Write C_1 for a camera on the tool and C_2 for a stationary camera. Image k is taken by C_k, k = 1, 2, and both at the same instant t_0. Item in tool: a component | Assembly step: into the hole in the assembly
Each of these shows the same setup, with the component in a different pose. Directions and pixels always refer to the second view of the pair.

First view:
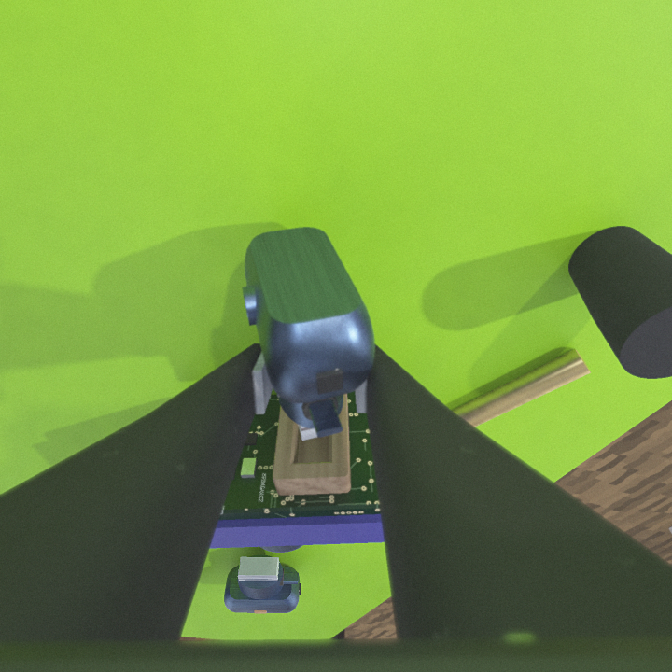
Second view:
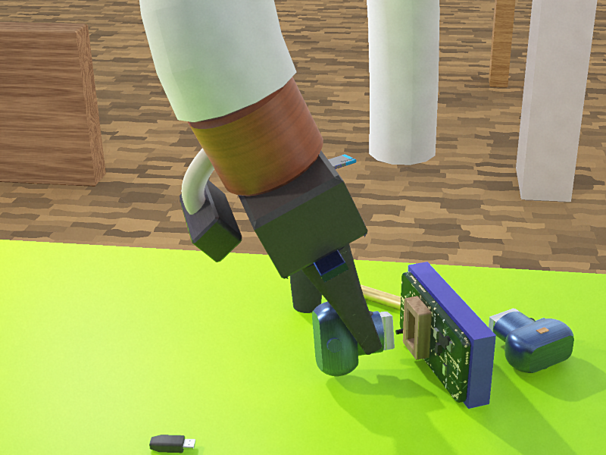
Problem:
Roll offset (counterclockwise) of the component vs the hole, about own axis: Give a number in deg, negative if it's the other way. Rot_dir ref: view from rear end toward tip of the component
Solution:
16

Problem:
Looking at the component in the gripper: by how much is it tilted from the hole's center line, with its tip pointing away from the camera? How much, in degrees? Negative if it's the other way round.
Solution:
-3

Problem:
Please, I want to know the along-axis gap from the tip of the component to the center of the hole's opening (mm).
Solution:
14 mm

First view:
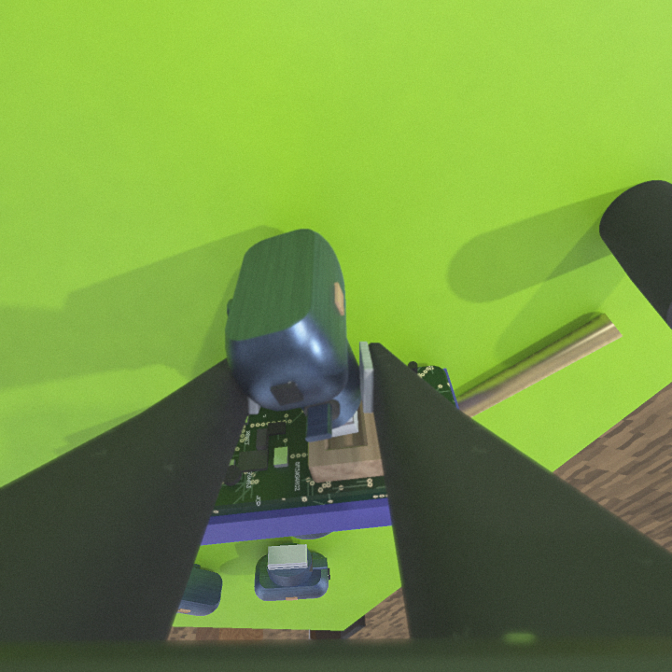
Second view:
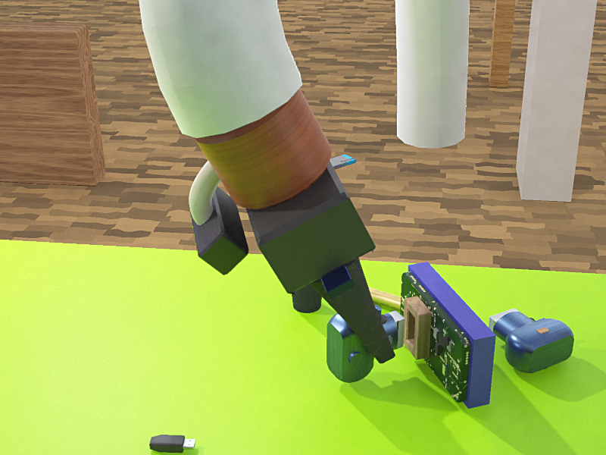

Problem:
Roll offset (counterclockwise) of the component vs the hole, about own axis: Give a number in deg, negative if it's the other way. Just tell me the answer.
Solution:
-3

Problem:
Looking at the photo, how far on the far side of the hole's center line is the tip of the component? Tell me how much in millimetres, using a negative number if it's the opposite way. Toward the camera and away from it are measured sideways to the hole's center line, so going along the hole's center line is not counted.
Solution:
-1

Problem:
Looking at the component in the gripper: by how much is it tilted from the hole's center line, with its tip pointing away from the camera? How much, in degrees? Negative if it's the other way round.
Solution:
9

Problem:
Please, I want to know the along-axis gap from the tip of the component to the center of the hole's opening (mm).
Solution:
8 mm

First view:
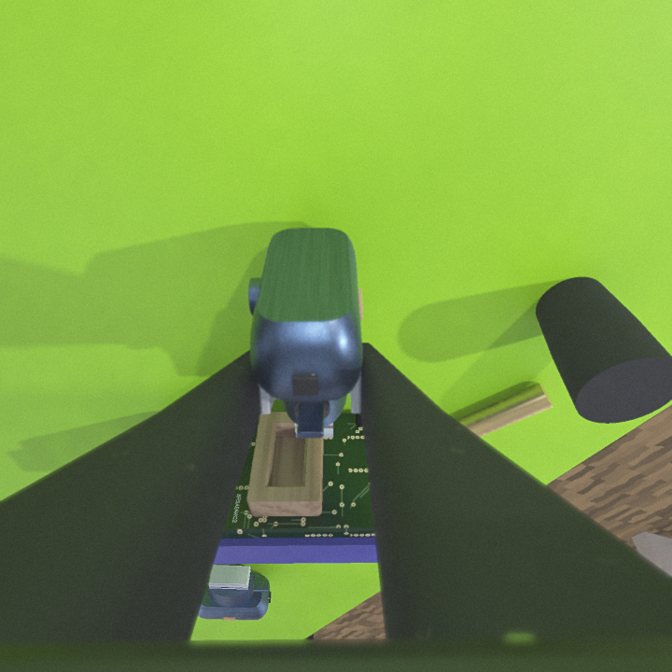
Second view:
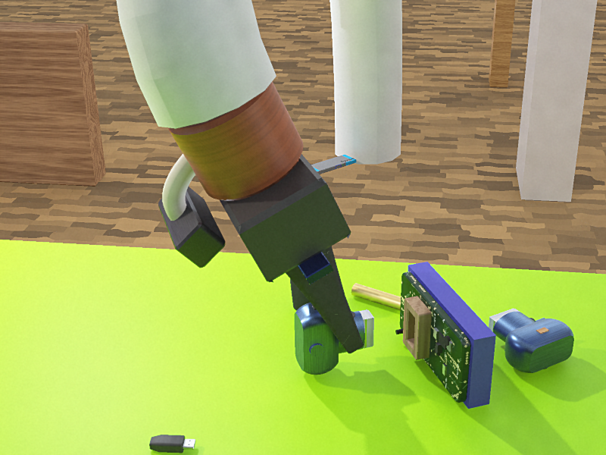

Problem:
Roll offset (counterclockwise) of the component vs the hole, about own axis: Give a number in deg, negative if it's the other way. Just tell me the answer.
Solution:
0

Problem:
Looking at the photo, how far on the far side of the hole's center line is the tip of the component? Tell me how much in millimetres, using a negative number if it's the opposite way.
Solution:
9

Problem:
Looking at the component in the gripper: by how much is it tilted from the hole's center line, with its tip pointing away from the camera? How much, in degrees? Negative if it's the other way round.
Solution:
0

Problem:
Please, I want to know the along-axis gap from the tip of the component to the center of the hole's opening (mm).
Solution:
25 mm

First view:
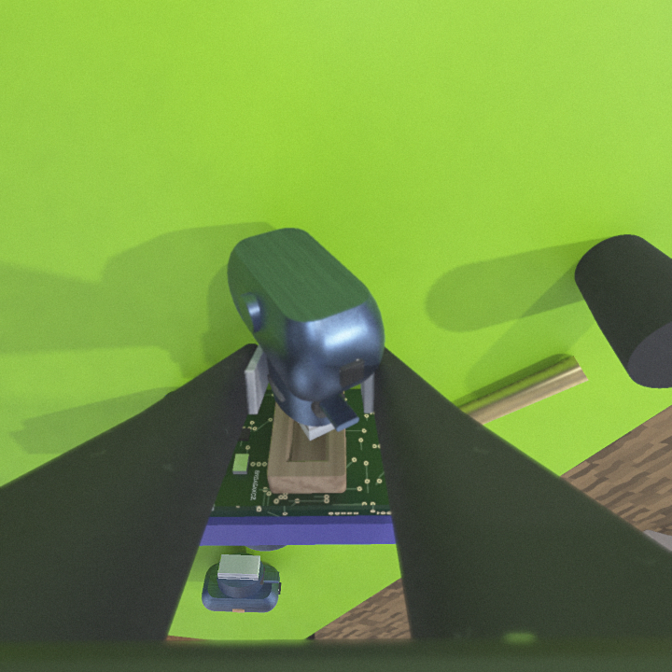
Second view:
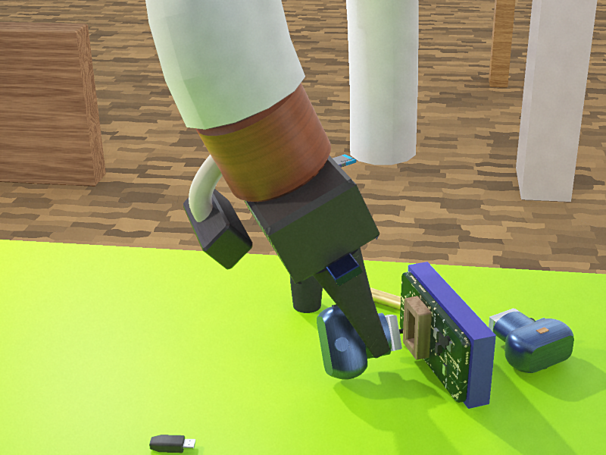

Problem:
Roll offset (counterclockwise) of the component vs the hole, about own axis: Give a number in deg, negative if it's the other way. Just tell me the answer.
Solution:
30

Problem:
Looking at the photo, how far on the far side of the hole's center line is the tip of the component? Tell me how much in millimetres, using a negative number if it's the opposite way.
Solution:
0

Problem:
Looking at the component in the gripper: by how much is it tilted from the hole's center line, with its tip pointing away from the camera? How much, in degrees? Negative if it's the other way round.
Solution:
0

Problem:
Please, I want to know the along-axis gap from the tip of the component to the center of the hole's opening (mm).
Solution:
10 mm
